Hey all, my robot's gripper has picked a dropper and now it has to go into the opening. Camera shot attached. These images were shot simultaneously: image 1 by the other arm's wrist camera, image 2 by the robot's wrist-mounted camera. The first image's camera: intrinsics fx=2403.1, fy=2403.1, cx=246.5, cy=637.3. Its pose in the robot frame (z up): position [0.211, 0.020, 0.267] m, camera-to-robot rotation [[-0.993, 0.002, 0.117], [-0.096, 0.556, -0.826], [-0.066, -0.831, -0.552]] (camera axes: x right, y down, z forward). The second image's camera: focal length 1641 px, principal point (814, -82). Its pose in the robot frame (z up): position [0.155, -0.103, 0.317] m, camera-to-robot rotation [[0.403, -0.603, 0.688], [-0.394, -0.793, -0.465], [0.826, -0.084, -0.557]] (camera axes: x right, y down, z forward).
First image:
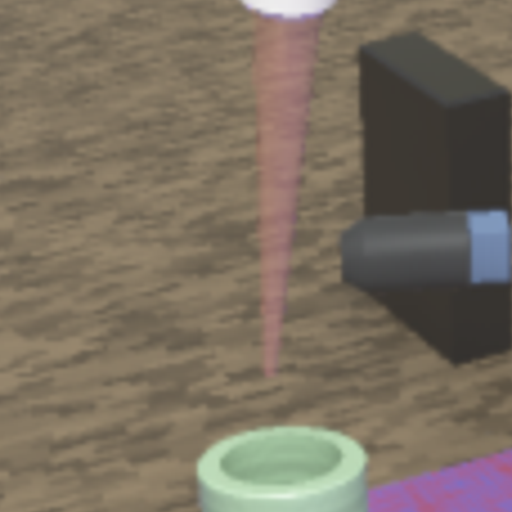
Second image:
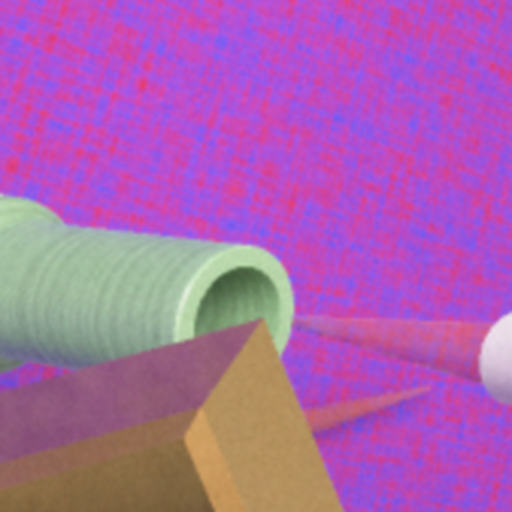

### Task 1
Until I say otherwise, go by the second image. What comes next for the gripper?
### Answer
Tilt the dropper's tail end 12° away from the viewer, pivoting on its leading end. Then slide it straight in.
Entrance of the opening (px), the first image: (281, 459)
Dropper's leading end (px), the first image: (269, 374)
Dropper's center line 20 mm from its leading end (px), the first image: (277, 209)
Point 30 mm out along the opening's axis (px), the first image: (262, 198)
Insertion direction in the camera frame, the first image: [0.07, 0.88, 0.47]
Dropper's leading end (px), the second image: (295, 321)
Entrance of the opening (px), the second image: (238, 320)
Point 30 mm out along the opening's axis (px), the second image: (414, 346)
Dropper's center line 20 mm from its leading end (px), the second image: (389, 337)
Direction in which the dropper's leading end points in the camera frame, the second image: [-0.75, 0.07, 0.66]
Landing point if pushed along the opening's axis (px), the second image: (237, 313)
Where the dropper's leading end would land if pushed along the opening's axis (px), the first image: (276, 462)

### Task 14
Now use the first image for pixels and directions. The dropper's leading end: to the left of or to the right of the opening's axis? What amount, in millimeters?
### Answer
Left, 1 mm
